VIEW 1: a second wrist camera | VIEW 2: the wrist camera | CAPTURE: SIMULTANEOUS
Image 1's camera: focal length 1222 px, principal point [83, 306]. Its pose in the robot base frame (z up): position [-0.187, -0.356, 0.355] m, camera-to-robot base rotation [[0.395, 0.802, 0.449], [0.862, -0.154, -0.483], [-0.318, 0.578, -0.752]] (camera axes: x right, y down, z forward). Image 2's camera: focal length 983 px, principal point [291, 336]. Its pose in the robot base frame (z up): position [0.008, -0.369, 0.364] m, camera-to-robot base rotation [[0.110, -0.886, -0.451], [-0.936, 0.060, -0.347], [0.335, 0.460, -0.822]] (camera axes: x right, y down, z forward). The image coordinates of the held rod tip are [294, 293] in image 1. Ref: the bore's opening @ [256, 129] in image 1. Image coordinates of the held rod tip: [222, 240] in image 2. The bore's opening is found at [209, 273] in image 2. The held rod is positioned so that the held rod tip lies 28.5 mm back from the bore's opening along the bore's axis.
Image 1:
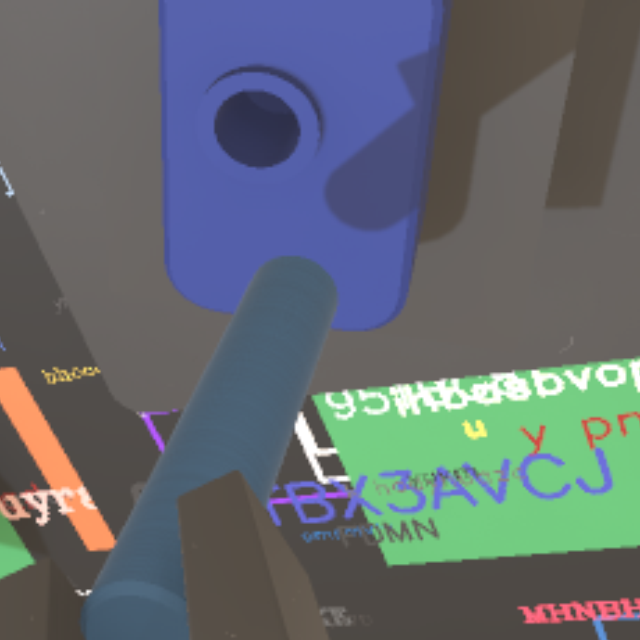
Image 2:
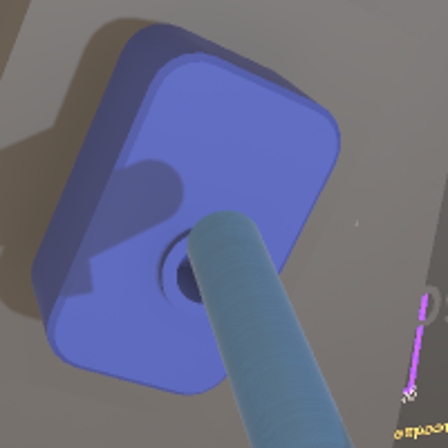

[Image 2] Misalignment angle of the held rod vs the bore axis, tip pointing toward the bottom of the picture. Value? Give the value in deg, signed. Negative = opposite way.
-9
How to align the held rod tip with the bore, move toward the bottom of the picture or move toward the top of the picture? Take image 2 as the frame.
Down
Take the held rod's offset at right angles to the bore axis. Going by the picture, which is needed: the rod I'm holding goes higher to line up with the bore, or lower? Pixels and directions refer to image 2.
lower
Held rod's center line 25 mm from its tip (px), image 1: [267, 356]
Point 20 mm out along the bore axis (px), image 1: [233, 180]
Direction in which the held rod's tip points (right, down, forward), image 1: [0.33, -0.43, 0.84]
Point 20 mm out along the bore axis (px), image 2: [231, 307]
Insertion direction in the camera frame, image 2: [-0.33, -0.46, 0.82]
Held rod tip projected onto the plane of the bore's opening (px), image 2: [189, 195]
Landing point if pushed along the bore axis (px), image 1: [321, 212]
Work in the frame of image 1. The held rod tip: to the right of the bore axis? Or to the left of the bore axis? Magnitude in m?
0.018 m right
